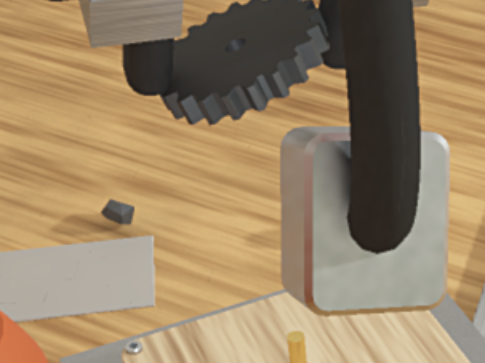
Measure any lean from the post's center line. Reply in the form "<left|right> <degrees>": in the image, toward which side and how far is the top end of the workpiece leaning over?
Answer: left 18

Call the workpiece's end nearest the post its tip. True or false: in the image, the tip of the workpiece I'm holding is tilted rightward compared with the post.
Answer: True

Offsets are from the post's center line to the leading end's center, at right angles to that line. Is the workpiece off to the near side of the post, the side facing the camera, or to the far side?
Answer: far

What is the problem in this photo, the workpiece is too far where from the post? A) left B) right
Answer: A

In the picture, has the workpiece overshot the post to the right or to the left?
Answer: It has overshot to the left.

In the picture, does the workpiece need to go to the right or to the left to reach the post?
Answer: It needs to go to the right.
